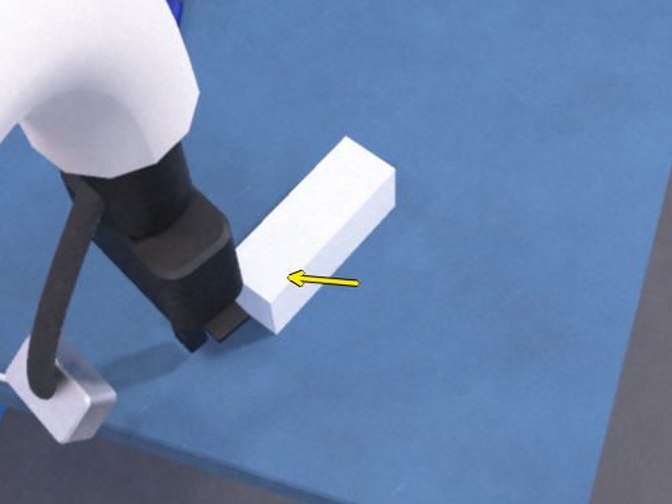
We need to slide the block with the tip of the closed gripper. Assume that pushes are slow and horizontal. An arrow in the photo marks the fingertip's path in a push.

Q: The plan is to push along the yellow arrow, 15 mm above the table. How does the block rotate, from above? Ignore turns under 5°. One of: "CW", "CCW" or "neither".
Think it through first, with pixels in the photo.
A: The push goes from [356, 283] to [290, 277].
In the photo, it goes mostly left.
The center of mass is at [311, 234]. Projected to the push's height, it's at [312, 239].
The push's line passes below the center of mass.
Pushing left, below the center of mass, turns it clockwise.
Answer: CW
